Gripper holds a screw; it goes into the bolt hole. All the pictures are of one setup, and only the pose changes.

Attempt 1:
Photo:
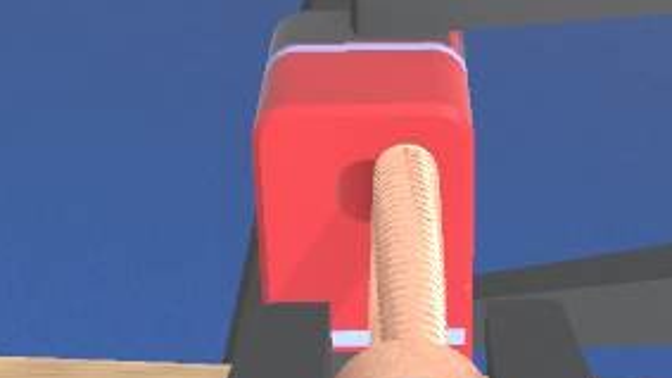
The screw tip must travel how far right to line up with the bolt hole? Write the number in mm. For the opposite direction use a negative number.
-3.4
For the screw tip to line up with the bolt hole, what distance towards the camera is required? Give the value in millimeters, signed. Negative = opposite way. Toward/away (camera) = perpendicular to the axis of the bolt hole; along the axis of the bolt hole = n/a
-2.4
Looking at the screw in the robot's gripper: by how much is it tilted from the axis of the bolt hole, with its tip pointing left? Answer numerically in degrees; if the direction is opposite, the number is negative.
0
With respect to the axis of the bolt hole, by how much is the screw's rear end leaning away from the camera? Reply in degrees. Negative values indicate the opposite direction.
2
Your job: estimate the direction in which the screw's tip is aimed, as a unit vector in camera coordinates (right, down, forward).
[-0.01, -0.53, 0.85]
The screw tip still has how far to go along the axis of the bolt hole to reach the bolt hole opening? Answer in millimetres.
0.9 mm

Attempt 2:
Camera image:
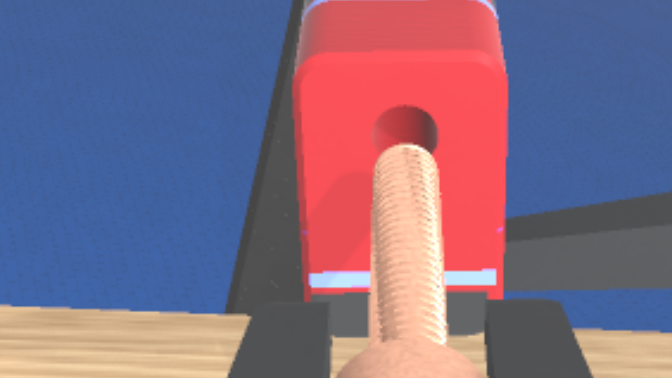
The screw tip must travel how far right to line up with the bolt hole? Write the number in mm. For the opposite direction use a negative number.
0.0
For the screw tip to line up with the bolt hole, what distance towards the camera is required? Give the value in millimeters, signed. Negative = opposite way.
0.0
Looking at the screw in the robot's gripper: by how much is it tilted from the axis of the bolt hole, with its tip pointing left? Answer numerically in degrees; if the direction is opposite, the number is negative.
0
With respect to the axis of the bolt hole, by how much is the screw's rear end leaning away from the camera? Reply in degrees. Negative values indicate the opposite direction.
0
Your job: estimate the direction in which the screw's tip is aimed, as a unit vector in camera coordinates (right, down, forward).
[-0.01, -0.53, 0.85]
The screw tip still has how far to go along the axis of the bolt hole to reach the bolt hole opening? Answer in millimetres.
7.6 mm

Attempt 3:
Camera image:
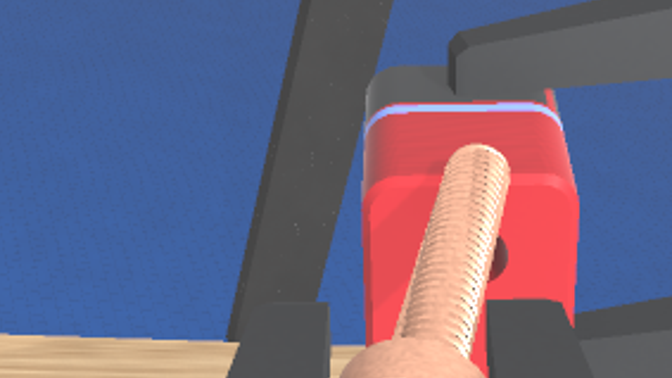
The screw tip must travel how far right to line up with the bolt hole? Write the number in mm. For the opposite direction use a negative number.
-1.1
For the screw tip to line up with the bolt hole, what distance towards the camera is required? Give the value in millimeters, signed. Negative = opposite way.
-9.1
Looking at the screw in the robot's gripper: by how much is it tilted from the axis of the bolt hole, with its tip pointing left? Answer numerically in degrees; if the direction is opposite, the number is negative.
-9
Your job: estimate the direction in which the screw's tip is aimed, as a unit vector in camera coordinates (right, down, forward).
[0.16, -0.53, 0.83]
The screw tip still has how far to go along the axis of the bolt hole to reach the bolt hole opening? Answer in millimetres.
0.8 mm

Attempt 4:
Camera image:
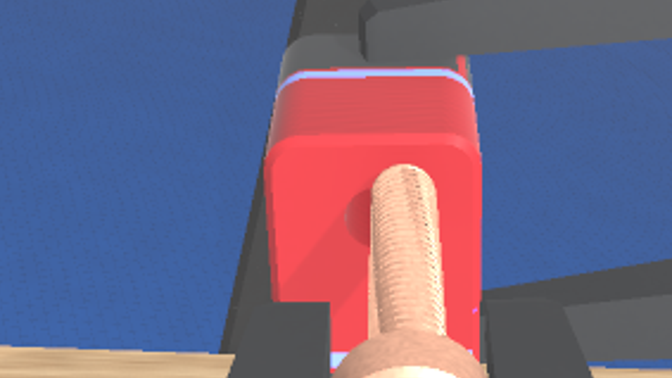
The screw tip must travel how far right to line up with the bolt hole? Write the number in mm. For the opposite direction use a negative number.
-2.3
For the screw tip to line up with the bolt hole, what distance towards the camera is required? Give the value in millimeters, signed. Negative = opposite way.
-3.7
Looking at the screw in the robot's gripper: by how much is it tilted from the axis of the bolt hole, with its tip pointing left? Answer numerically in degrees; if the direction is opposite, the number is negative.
0
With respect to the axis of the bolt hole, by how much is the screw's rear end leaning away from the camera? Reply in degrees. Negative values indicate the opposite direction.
-3
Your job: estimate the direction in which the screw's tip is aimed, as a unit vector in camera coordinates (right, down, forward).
[-0.01, -0.47, 0.88]
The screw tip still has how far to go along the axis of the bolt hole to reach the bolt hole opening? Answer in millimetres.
2.3 mm

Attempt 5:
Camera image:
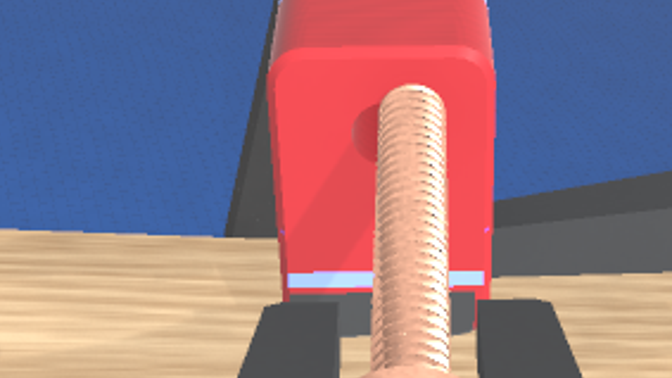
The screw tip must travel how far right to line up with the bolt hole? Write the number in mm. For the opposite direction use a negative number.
-2.2
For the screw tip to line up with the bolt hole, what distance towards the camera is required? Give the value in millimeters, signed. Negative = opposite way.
-2.7
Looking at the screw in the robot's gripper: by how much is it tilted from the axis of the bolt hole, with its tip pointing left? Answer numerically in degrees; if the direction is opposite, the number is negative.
-1
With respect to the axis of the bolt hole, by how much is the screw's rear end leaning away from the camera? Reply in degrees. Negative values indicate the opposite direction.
8
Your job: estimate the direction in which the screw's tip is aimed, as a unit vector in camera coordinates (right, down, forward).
[0.01, -0.70, 0.72]
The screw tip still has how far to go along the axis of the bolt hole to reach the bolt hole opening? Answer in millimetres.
0.5 mm

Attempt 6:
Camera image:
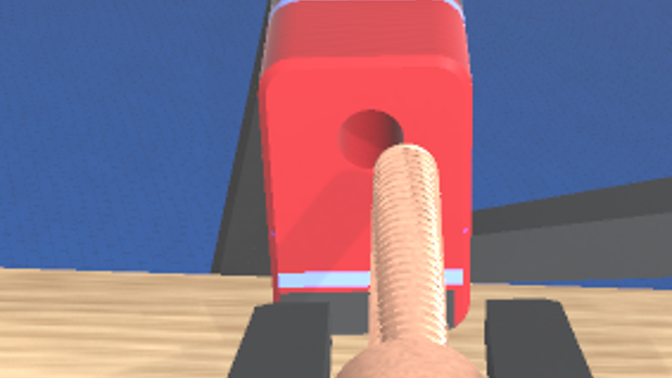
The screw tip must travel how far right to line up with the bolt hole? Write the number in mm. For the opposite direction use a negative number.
-3.2
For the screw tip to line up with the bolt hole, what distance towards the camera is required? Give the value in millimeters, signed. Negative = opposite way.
-1.0
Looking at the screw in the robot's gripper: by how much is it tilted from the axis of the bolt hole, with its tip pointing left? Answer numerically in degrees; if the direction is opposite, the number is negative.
0
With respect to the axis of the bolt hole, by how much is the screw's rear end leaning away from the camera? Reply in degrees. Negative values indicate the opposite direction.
-2
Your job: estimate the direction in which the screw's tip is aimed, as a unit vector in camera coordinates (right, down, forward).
[-0.01, -0.53, 0.85]
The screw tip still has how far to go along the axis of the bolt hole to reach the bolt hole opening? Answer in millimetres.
8.3 mm

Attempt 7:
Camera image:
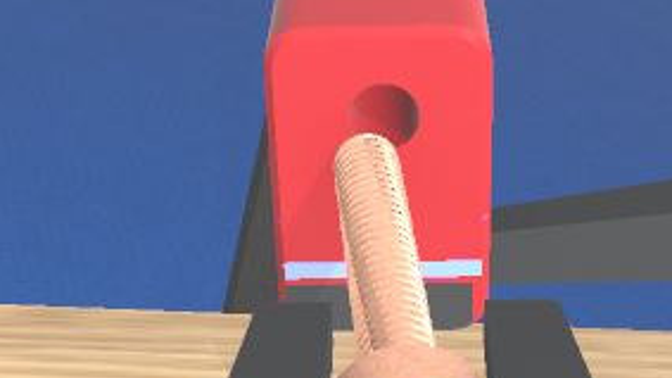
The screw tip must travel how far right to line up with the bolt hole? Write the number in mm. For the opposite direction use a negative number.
1.5
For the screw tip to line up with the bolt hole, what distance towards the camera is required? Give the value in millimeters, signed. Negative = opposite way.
4.0
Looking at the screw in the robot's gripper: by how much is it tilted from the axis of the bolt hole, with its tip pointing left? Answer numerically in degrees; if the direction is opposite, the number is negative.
5
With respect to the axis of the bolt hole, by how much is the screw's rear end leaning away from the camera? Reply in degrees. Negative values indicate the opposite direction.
2
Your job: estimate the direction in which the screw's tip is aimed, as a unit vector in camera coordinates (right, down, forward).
[-0.10, -0.56, 0.82]
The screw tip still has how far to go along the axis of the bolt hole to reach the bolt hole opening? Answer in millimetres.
0.8 mm

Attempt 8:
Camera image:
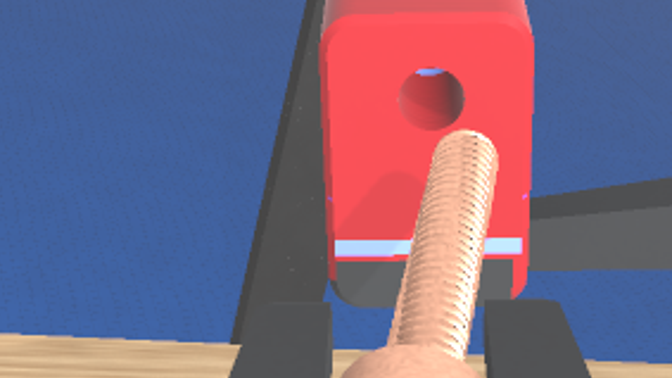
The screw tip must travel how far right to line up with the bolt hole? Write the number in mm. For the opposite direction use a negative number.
-2.8
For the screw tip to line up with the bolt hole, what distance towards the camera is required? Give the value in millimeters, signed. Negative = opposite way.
2.0
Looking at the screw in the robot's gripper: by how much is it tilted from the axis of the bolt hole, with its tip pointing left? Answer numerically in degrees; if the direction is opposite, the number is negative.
-8
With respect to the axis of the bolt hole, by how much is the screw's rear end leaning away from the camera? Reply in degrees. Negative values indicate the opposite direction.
4
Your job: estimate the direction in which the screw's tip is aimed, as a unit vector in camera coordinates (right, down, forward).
[0.13, -0.57, 0.81]
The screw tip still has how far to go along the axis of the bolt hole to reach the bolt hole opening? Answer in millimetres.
9.6 mm
